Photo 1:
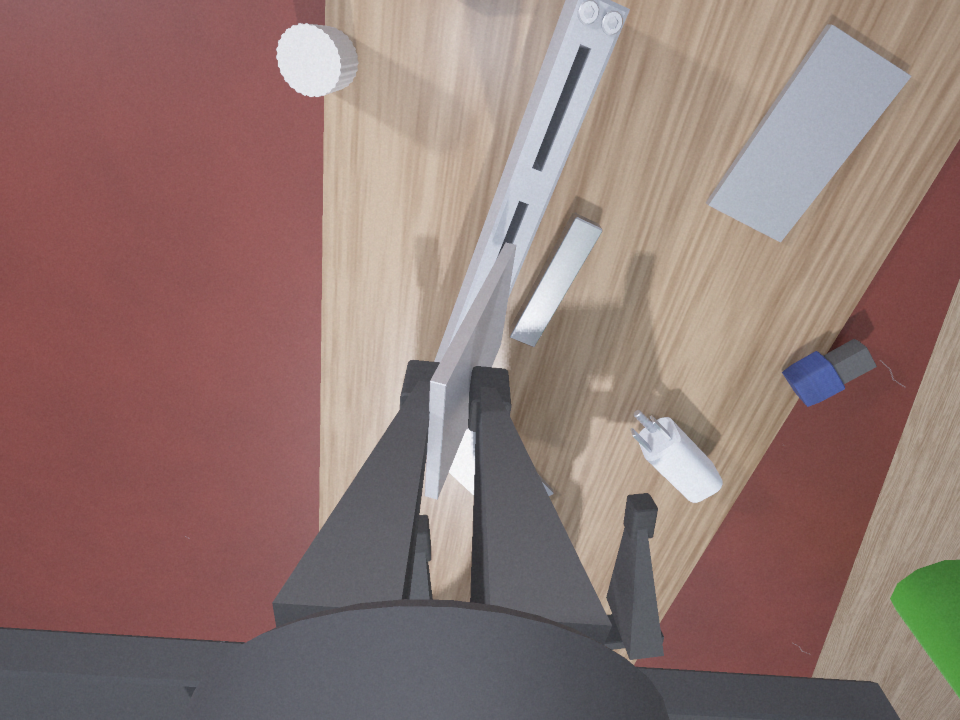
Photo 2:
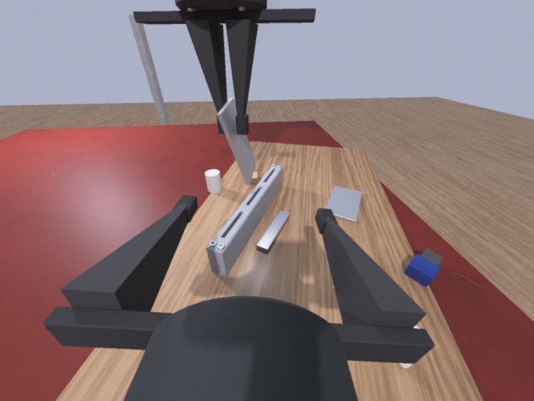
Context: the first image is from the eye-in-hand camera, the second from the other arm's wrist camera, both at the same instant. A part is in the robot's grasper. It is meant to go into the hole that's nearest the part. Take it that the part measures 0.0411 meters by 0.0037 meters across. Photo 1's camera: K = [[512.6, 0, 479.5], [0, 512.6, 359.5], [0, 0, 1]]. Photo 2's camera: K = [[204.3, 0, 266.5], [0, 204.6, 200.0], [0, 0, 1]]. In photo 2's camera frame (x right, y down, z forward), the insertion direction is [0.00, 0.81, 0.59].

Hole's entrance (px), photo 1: (504, 251)
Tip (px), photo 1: (503, 296)
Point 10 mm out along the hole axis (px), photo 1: (505, 260)
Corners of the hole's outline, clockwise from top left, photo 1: (519, 200), (528, 204), (491, 297), (482, 294)
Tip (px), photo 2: (251, 173)
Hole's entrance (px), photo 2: (254, 195)
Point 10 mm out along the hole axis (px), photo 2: (254, 188)
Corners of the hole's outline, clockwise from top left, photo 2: (259, 186), (262, 187), (248, 205), (245, 204)
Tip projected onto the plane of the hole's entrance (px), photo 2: (252, 197)
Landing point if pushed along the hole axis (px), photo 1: (500, 263)

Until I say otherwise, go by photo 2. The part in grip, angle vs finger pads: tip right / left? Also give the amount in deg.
Right, 14.4°

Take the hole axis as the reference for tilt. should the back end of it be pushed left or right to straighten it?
right

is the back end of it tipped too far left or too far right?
left

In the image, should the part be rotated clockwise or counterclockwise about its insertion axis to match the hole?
clockwise

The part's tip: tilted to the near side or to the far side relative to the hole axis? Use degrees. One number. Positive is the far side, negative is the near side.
3.8

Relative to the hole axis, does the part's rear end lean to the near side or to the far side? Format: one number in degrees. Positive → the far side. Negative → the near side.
-3.8

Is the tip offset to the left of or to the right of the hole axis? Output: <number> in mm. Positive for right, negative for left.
-2.1

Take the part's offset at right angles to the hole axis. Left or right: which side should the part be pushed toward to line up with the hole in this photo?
right

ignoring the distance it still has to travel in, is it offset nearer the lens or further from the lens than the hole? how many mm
nearer the lens, 4.7 mm

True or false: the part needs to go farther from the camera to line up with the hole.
True

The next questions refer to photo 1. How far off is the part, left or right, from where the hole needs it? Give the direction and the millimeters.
2.2 mm left

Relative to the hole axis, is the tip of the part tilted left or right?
Right
